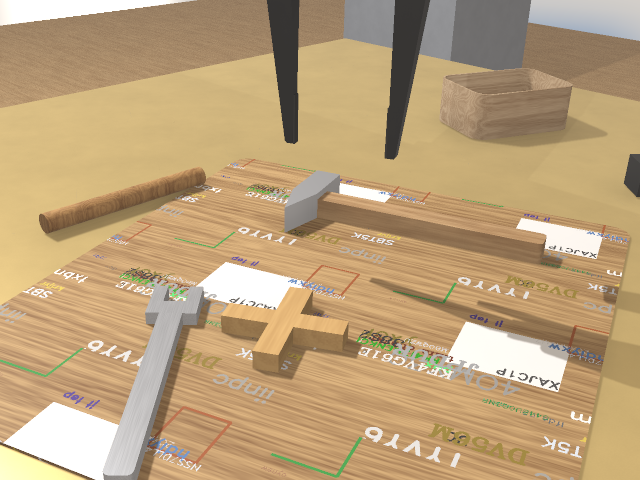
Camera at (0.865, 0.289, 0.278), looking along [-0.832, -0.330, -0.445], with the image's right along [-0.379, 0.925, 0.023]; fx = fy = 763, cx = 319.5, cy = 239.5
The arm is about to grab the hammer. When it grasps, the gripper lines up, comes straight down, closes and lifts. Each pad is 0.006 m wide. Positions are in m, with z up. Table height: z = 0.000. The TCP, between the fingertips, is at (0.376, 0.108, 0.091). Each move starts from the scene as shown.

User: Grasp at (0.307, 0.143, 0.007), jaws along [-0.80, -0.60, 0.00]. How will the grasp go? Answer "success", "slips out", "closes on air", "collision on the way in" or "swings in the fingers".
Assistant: swings in the fingers

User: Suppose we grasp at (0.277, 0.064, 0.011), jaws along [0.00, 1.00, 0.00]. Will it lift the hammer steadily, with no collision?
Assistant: Yes
